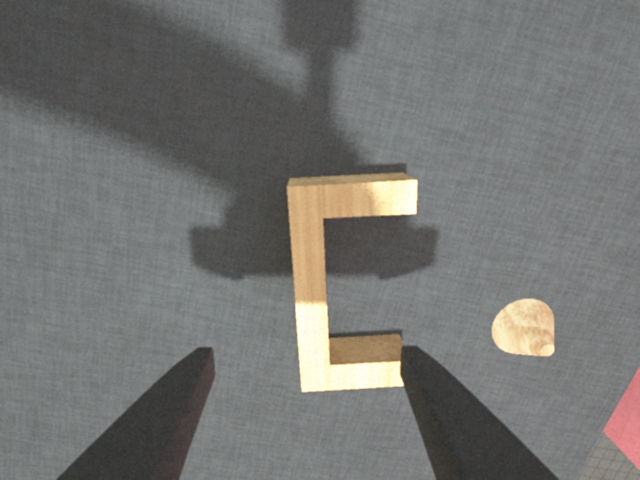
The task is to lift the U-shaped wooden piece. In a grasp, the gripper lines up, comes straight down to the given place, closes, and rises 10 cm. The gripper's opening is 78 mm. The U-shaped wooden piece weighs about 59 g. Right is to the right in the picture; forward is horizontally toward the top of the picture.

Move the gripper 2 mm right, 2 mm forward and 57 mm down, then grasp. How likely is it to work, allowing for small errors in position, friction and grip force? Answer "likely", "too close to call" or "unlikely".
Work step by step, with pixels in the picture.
Open fingertips: [242, 295] and [381, 294]
Their height above the table: 17 mm
Way in: clear.
The fingers overlap it by 11 mm from their tips.
Width at the pads: 16 mm
Once gripped, the pads press on it head-on.
Weight: about 59 g
Center of mass: [334, 285], 14 mm horizontally from the middle of where it's gripped
The pads can hold that.
Answer: likely
